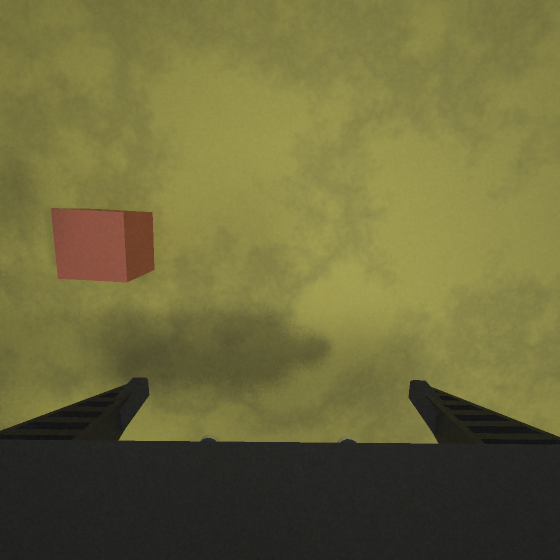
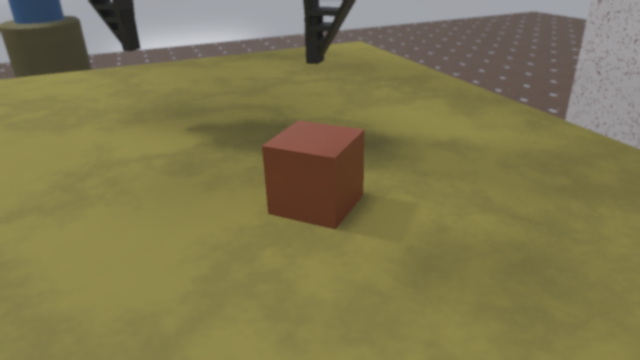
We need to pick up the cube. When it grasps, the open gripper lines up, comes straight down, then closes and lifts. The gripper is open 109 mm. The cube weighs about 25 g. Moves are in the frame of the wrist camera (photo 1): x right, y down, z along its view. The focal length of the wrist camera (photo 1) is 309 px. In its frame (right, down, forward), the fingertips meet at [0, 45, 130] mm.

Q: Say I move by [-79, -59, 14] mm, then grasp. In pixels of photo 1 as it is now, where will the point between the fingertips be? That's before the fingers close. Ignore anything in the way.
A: [109, 250]

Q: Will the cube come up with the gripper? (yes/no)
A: yes
